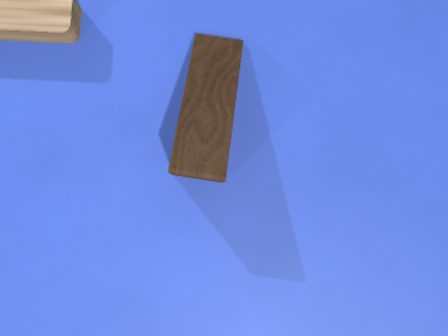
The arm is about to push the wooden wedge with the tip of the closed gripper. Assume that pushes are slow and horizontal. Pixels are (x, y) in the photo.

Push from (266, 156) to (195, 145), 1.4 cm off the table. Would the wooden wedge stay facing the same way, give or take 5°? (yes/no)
no
